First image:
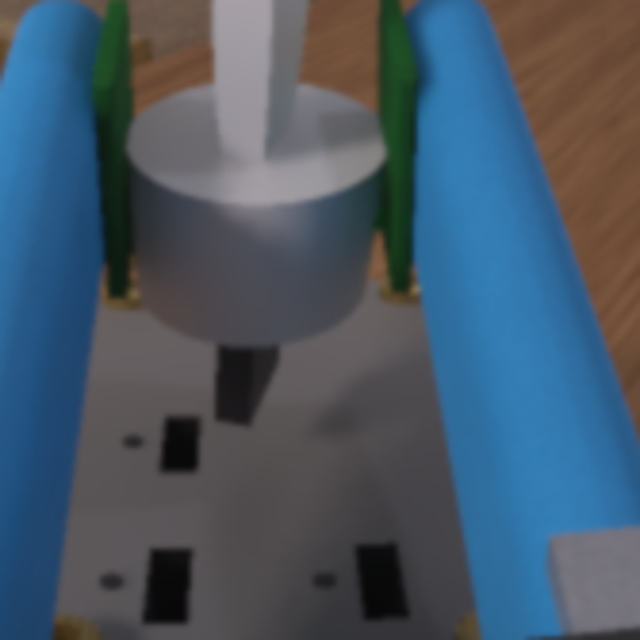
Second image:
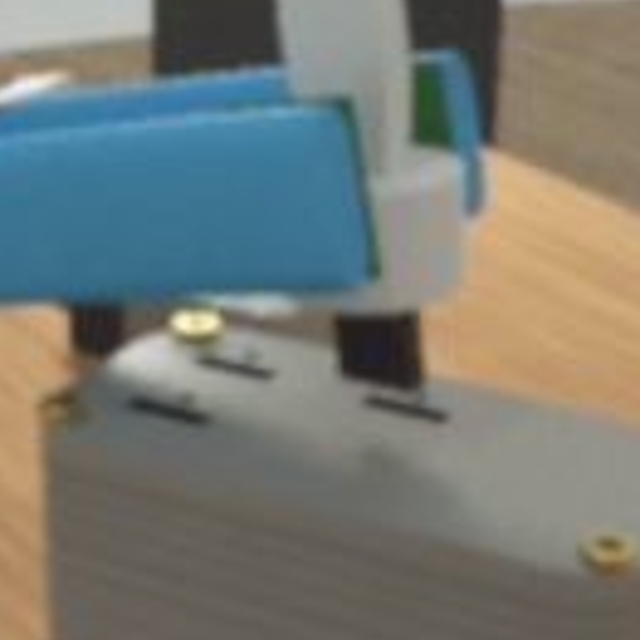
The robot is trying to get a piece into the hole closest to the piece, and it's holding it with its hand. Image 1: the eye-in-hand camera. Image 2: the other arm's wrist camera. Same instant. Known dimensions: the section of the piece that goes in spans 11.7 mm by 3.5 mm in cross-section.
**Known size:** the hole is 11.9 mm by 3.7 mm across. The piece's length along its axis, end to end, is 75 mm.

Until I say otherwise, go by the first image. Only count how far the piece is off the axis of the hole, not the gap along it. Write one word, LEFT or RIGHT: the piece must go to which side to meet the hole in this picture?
LEFT
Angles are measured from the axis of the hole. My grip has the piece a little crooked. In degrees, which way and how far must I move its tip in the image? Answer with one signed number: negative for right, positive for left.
-3°
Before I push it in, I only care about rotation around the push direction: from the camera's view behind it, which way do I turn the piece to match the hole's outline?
Counterclockwise
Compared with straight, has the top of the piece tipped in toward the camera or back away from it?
It has tipped 8 degrees in toward the camera.
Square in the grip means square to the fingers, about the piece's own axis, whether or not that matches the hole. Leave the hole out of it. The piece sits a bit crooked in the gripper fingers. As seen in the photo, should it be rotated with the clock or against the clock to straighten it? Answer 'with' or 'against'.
against
